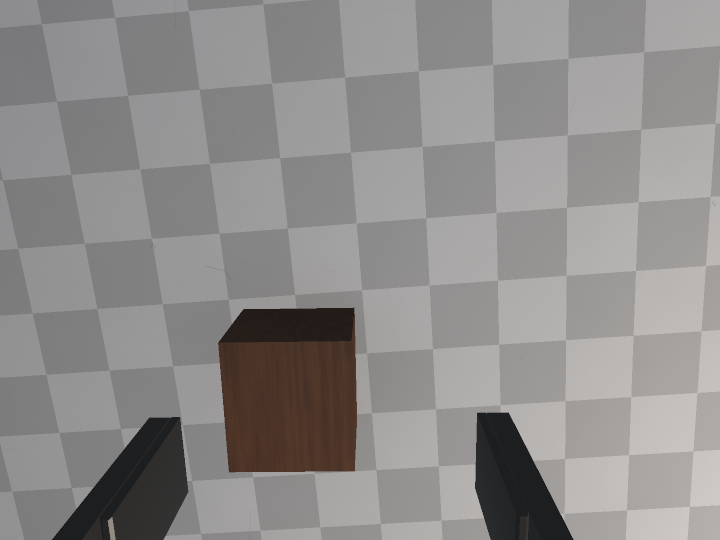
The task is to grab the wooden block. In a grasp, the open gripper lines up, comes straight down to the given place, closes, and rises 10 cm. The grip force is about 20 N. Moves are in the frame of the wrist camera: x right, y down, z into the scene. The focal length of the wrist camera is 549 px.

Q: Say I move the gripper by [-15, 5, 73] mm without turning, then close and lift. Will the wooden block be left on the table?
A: No.
